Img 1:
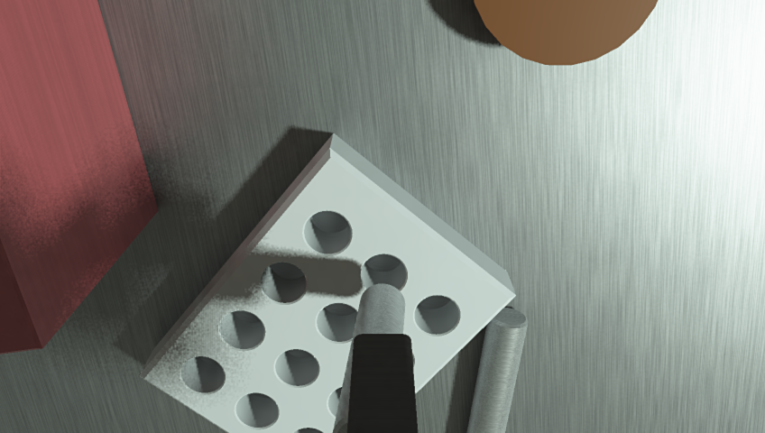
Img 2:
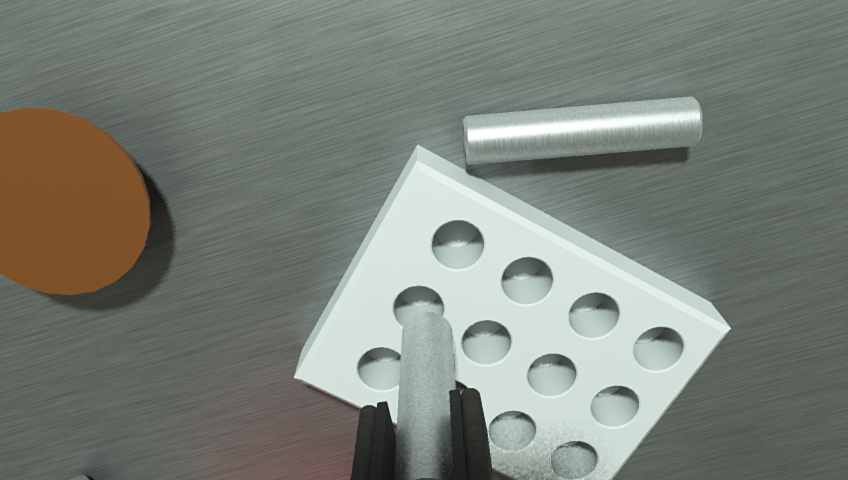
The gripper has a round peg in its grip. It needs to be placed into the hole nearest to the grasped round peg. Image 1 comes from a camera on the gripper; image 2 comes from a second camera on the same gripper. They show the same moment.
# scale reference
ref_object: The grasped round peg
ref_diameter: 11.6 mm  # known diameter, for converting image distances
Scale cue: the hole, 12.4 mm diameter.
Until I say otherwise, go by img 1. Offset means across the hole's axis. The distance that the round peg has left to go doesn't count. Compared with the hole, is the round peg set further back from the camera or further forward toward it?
Further back
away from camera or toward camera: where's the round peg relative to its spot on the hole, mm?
away from camera, 2.1 mm
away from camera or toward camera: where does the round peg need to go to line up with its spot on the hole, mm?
toward camera, 2.1 mm
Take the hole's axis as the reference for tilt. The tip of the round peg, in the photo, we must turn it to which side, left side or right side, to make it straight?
left
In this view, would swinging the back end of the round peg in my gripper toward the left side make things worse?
Yes
